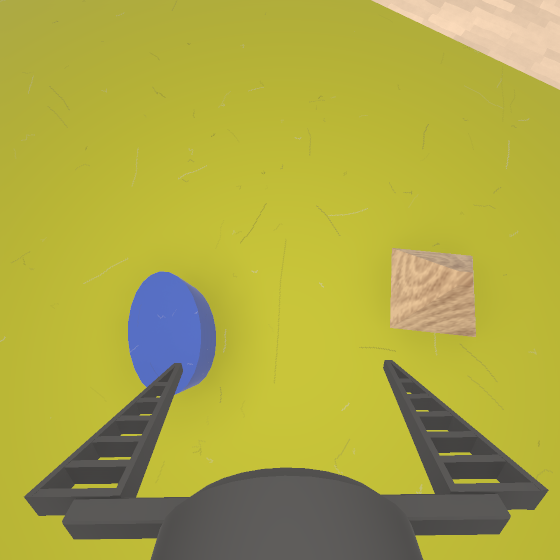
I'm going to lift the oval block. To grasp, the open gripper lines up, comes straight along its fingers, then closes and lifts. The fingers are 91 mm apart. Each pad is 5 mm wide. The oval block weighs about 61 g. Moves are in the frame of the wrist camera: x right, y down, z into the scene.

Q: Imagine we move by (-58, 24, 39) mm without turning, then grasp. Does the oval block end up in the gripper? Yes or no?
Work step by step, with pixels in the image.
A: Open fingertips: (106, 387) and (261, 384)
Their height above the table: 9 mm
Way in: clear.
The fingers overlap it by 5 mm from their tips.
They meet a corner or a slope.
That's too steep for friction to hold.
Answer: No
